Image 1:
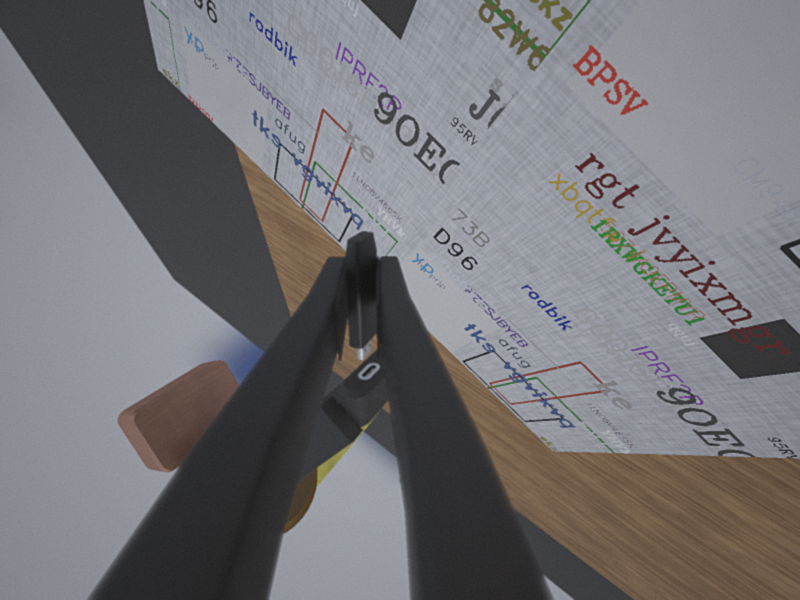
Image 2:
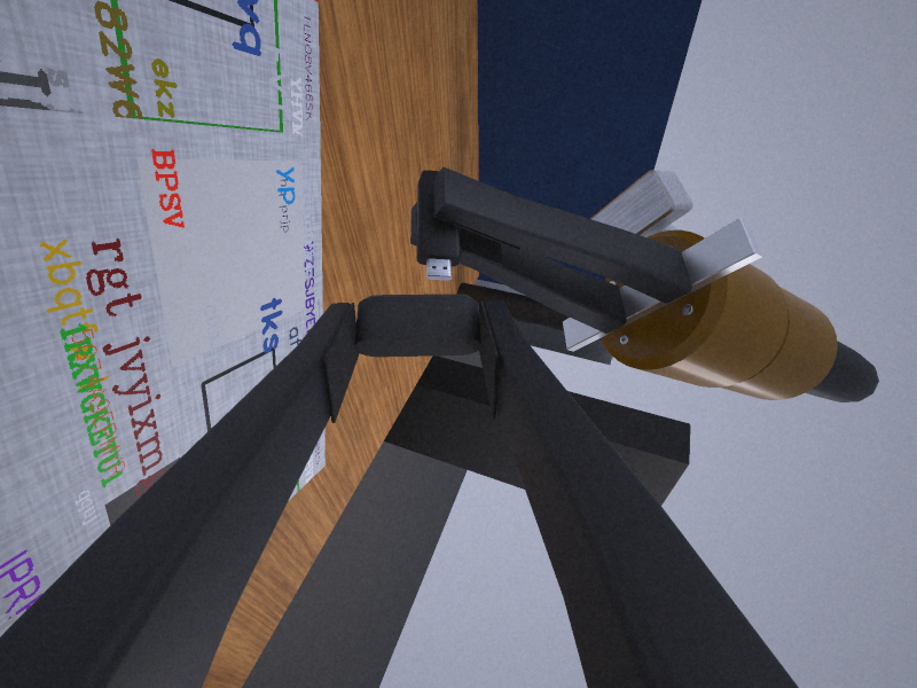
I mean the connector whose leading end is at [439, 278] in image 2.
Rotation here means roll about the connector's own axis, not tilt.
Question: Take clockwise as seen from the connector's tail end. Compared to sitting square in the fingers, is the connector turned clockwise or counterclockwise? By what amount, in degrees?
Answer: 24° clockwise
